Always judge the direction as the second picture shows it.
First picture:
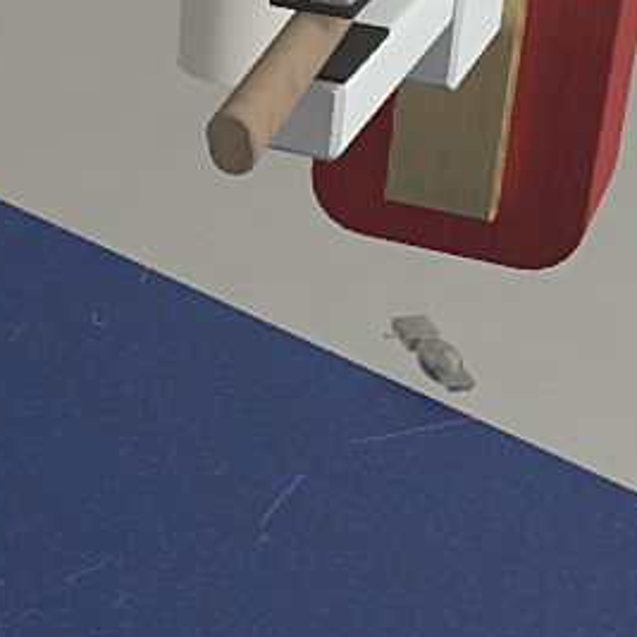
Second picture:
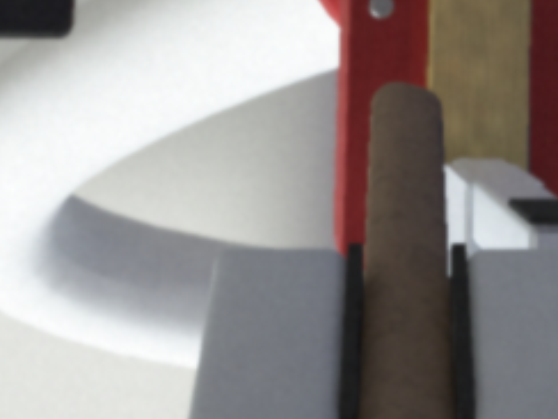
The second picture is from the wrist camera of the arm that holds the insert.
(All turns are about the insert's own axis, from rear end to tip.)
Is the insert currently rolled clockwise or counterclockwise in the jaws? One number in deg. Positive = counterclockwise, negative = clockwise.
-16
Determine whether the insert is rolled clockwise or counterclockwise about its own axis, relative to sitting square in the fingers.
clockwise
